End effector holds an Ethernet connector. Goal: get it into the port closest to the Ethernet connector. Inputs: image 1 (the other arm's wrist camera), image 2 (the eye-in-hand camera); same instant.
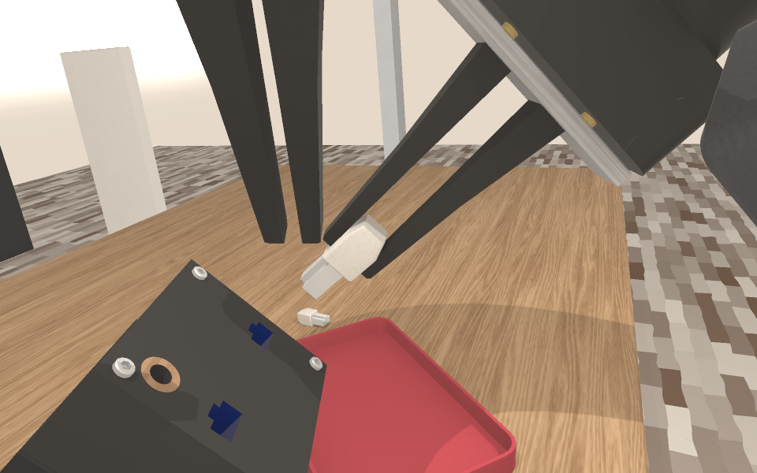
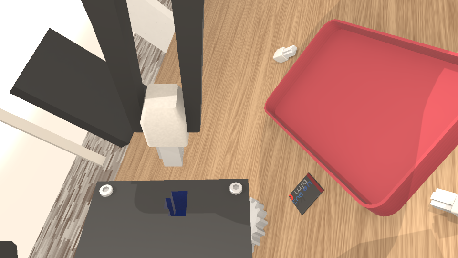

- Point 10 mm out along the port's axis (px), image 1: [279, 318]
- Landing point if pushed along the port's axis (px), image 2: [182, 192]
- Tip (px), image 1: [312, 285]
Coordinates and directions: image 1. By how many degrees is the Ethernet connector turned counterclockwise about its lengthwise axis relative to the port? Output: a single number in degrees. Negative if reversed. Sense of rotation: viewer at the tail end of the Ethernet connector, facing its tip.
-1
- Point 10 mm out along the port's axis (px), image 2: [175, 189]
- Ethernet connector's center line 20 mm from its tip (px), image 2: [167, 122]
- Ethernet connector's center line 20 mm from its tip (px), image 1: [349, 252]
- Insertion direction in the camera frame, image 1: [-0.69, 0.68, 0.26]
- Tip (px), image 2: [174, 153]
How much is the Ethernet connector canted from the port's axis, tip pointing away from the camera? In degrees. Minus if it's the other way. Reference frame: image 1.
+9
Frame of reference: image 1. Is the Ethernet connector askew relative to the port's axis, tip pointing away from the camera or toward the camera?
Away
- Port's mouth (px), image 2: [178, 203]
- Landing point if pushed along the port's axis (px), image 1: [268, 330]
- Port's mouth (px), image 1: [262, 335]
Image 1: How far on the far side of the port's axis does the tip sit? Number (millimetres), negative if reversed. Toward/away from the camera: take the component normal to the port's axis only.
+5
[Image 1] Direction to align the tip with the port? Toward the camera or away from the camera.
Toward
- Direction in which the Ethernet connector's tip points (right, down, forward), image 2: [0.00, 0.57, 0.82]
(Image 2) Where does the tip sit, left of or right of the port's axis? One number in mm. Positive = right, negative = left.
+3
